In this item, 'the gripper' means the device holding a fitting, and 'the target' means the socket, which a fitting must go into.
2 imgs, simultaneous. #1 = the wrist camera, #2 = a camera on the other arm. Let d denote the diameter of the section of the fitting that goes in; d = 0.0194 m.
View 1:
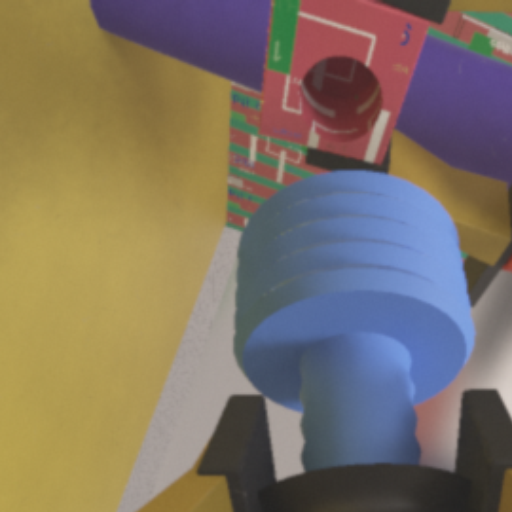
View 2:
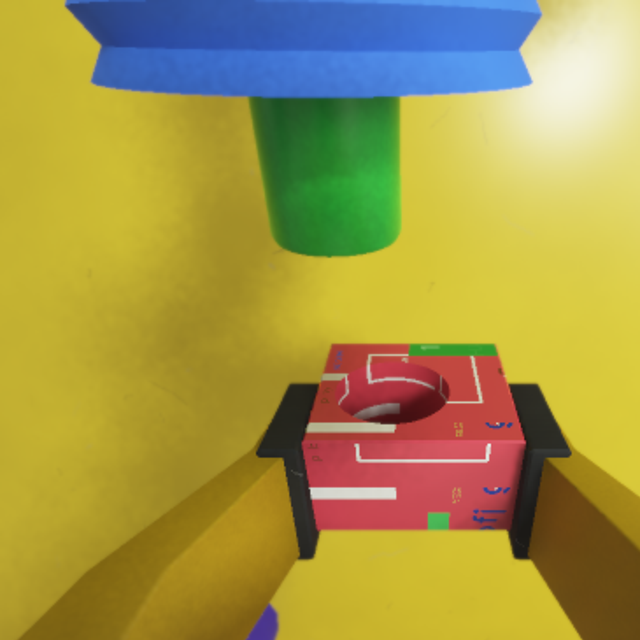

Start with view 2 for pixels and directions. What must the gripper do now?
Swing the fitting's tail end 2° further from the camera, pivoting on its tip. Shift the fitting 7.7 mm to the right and 2.3 mm further from the camera. Then slide it straight in.
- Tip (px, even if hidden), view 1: [345, 209]
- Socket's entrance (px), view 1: [340, 102]
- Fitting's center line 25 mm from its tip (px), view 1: [350, 287]
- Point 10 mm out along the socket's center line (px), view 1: [340, 127]
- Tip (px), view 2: [337, 235]
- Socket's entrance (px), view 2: [392, 390]
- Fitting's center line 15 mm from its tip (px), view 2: [327, 119]
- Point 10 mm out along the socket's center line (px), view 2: [391, 343]
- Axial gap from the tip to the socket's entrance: 29.6 mm
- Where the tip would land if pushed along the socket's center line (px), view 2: [352, 398]
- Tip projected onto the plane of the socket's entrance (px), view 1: [344, 131]
